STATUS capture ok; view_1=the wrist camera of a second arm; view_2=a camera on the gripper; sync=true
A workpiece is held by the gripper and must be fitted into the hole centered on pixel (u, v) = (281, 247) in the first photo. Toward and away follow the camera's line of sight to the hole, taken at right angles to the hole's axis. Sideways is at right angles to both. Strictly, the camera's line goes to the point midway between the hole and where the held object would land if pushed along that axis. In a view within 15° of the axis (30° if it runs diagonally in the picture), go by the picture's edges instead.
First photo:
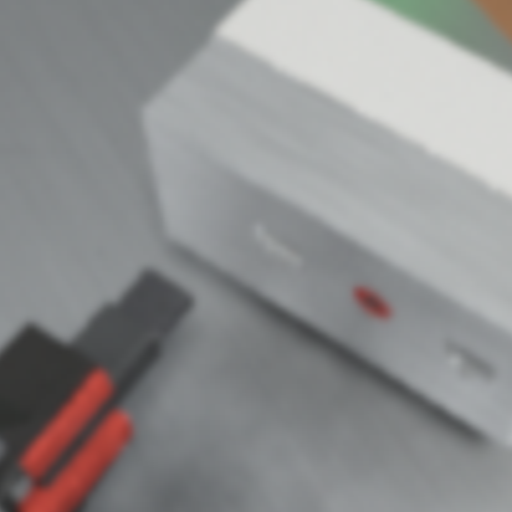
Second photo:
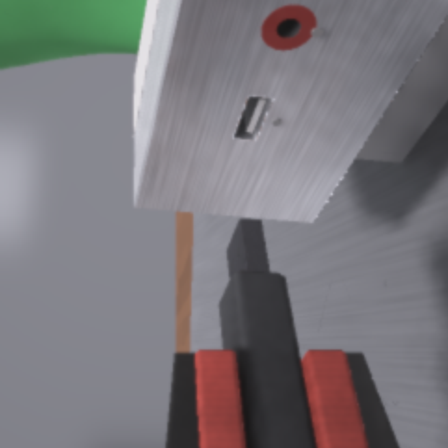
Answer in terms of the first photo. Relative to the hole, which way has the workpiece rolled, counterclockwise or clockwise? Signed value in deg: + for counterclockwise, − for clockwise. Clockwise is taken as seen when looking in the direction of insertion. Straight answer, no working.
2
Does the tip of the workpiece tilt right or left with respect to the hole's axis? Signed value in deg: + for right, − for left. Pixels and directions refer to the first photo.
0
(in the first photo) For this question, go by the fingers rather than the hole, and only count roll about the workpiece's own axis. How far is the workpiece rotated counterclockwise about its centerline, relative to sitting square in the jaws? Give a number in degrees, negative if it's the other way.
-6
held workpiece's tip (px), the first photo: (171, 284)
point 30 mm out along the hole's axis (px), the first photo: (193, 353)
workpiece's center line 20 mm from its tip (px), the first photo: (110, 356)
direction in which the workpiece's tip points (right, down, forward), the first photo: [0.57, -0.73, 0.37]
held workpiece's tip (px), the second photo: (243, 235)
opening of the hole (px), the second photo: (252, 118)
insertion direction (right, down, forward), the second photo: [0.00, -0.75, 0.66]
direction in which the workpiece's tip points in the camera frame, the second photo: [0.00, -0.75, 0.66]
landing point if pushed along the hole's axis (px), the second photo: (232, 159)
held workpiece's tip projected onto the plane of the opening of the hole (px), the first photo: (231, 215)
